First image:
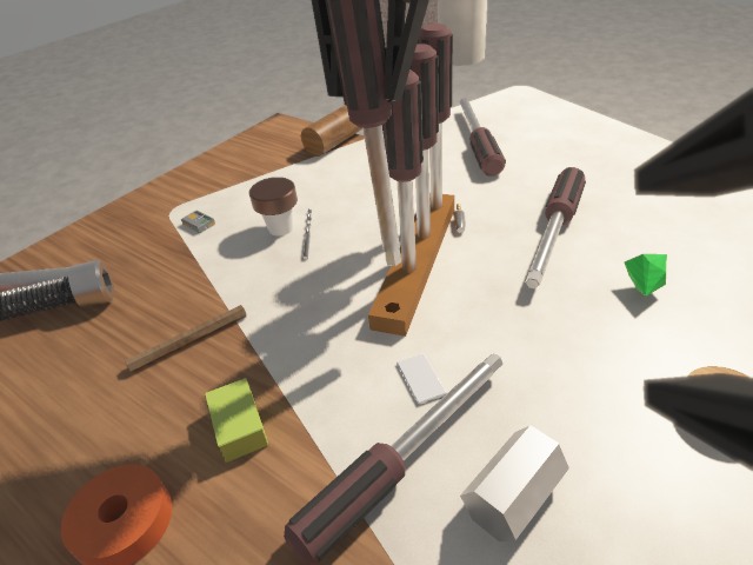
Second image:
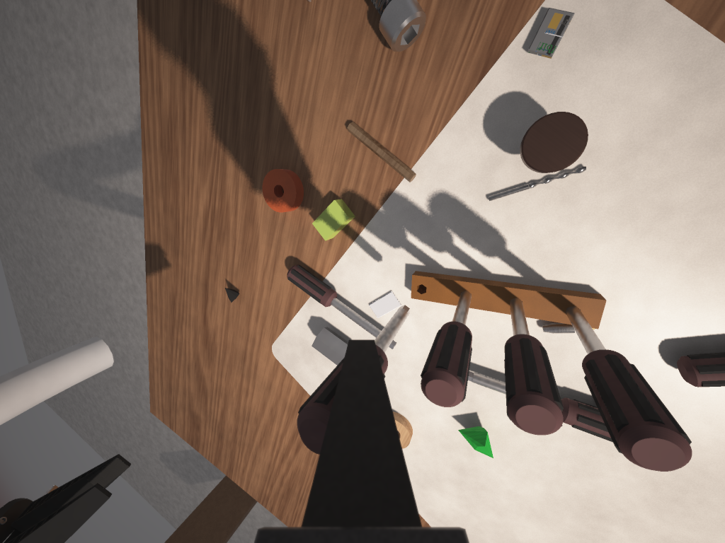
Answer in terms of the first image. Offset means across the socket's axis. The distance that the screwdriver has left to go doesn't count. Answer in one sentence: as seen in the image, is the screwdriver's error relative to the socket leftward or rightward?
Its error is rightward.

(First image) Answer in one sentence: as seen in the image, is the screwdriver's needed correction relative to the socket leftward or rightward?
Its needed correction is leftward.

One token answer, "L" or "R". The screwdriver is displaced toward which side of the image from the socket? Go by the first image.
R

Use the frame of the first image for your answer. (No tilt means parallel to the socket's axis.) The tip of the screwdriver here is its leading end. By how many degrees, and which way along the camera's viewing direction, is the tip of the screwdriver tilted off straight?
4° toward the camera

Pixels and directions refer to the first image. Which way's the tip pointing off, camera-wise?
Toward the camera.

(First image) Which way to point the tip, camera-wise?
Away from the camera.

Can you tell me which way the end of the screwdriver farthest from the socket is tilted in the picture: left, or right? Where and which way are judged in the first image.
Left

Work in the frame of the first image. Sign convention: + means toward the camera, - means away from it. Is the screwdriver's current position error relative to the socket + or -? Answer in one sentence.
The error is +.
